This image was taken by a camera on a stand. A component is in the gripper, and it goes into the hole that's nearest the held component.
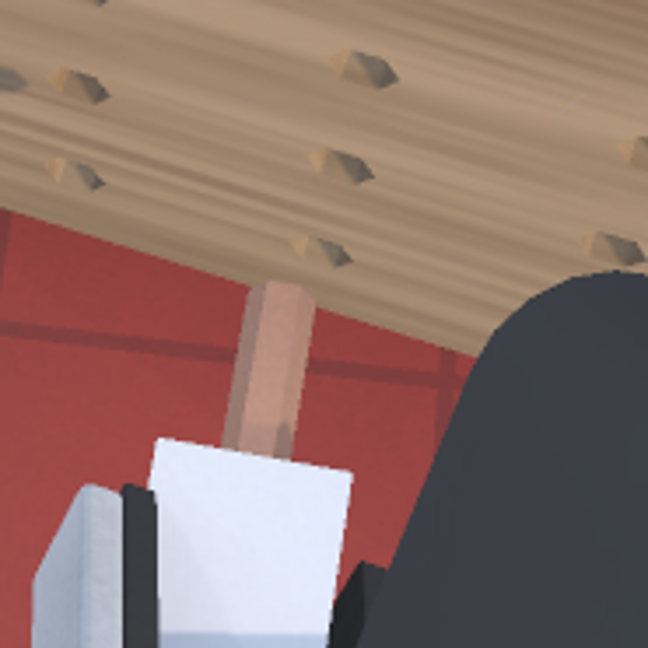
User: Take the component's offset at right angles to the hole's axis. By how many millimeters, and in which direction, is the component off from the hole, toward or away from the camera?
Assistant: 3.2 mm away from the camera

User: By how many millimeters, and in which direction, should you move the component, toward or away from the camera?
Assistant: 3.2 mm toward the camera

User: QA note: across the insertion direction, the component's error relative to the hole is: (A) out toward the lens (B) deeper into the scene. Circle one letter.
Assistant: B

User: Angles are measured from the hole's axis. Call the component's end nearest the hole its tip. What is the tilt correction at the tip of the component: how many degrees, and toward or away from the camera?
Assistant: 2° toward the camera

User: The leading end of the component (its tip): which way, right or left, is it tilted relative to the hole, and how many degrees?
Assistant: Left, 8°

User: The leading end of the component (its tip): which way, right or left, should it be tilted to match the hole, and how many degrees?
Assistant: Right, 8°
